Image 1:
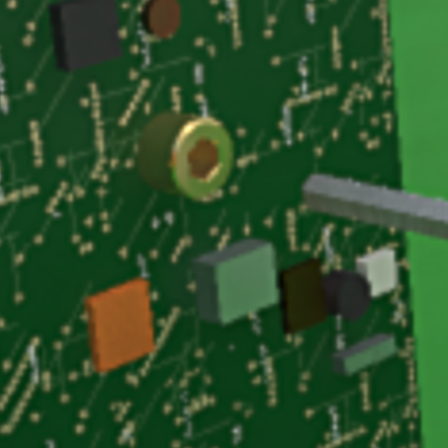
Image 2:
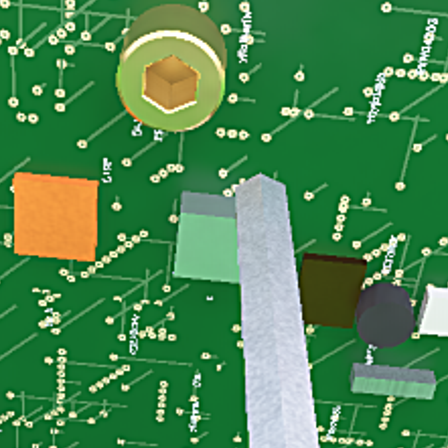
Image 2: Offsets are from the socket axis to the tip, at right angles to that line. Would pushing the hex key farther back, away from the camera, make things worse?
Yes
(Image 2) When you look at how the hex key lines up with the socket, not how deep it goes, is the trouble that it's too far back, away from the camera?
Yes
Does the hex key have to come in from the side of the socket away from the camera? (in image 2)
Yes
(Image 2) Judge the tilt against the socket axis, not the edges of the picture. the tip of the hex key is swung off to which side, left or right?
left
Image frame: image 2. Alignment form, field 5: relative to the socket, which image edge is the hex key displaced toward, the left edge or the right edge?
Right edge
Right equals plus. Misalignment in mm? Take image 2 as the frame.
9.1 mm
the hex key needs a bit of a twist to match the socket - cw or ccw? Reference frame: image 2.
cw
